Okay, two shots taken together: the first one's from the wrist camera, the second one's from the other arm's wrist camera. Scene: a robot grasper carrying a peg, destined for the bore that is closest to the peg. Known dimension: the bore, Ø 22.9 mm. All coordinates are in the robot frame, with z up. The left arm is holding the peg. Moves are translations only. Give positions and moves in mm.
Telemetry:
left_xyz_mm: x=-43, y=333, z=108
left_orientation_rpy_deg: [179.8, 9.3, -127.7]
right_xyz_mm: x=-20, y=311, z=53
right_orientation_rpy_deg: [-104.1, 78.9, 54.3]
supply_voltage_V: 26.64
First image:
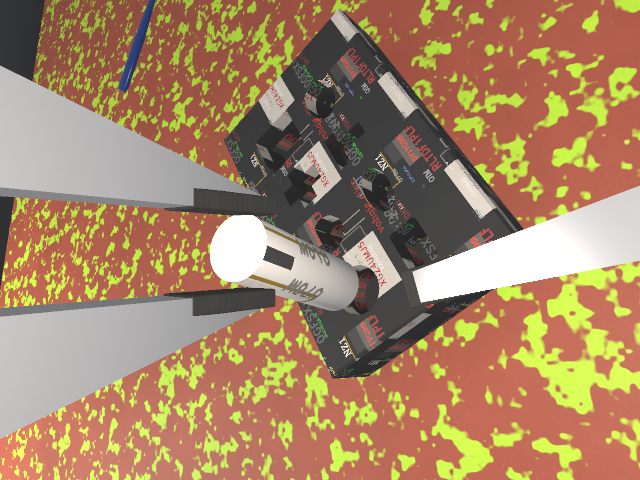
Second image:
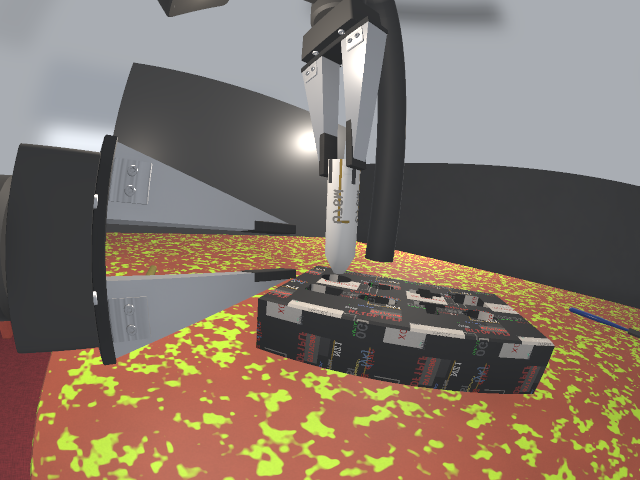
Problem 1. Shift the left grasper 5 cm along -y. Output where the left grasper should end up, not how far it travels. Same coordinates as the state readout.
x=-43, y=283, z=108
